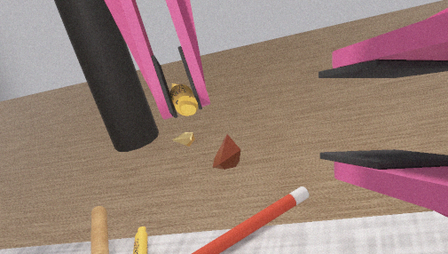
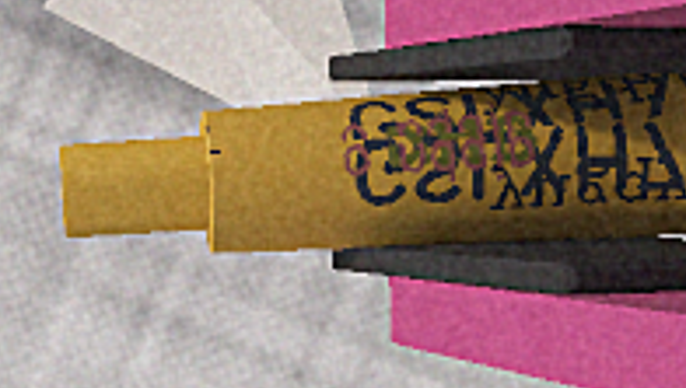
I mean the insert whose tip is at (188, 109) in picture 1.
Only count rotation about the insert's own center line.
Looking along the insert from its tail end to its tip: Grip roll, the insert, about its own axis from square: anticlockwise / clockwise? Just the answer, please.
Anticlockwise

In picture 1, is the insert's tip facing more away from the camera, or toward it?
Toward

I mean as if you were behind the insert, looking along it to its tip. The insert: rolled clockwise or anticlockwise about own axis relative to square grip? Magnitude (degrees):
Anticlockwise, 26.7 degrees
